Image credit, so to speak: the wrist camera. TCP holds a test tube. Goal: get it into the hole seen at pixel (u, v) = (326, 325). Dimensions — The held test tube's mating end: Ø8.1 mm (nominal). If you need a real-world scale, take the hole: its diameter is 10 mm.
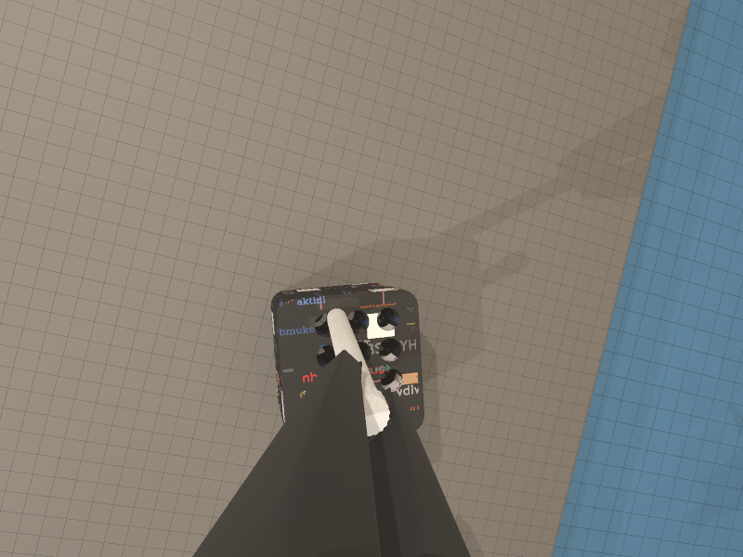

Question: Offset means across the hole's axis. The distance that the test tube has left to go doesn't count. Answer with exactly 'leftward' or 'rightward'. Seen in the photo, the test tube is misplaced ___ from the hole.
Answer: rightward

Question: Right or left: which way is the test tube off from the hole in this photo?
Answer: It's off to the right.

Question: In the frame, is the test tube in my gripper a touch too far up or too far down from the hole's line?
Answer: up

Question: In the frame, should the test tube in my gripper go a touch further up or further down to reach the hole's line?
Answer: down

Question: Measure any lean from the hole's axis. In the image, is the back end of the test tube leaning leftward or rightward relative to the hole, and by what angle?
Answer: Leftward, 5.8°

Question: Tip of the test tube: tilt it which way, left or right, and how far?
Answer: 5.8° to the left

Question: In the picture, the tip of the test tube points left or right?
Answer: right

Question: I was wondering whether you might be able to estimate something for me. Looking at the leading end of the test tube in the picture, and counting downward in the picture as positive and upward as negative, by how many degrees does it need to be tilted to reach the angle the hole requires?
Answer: +5.2°
